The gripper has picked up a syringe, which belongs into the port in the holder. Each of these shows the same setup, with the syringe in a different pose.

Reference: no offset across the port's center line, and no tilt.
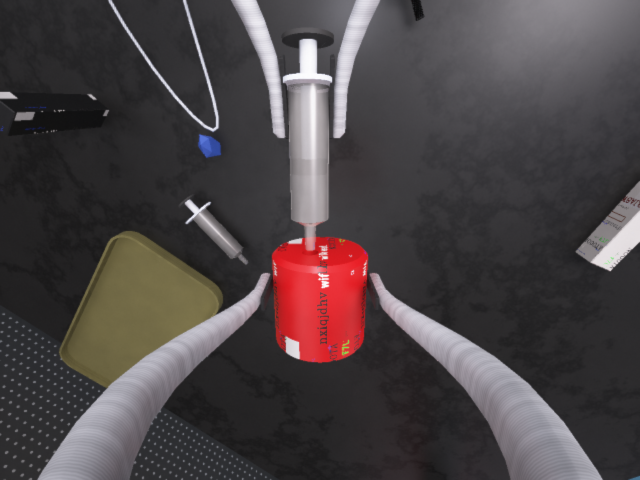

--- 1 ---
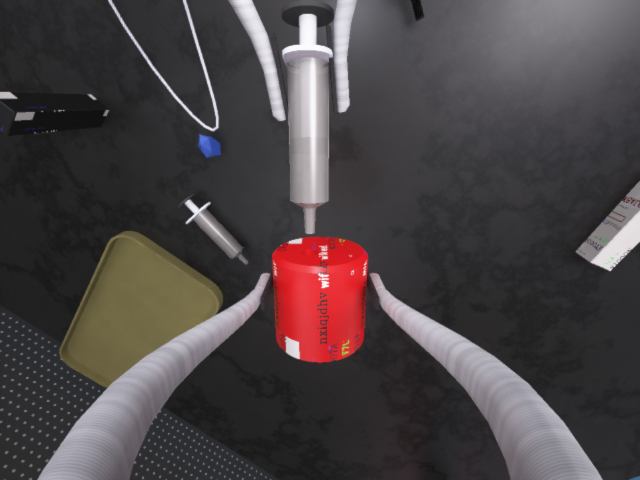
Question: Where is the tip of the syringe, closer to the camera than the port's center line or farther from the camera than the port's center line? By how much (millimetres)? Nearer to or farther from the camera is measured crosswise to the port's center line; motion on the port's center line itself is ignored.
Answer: 1.4 mm closer

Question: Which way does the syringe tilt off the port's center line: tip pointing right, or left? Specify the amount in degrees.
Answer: 0°

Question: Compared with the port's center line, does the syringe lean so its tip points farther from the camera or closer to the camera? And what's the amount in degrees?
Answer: 2° closer
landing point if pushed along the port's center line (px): (310, 253)
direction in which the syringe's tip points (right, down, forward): [0.00, 0.96, 0.27]
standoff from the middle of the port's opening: 9.7 mm
